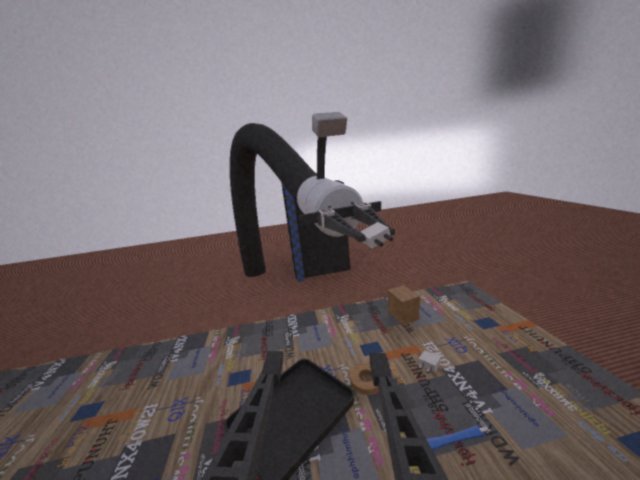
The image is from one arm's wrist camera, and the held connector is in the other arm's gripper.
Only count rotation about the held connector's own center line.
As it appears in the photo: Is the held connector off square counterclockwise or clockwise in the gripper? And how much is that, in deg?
counterclockwise, 17 degrees

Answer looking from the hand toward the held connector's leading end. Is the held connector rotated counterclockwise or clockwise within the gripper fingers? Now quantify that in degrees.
clockwise, 17 degrees
